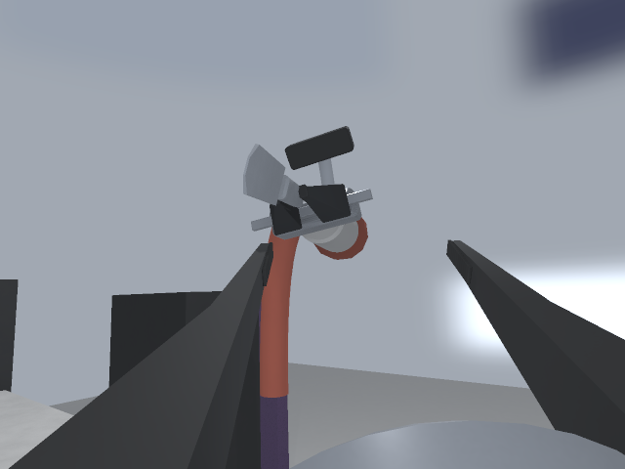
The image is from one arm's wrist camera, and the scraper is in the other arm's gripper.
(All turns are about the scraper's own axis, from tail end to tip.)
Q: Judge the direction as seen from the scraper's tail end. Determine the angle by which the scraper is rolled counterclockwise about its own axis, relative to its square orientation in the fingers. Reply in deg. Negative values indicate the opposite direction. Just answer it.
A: +28
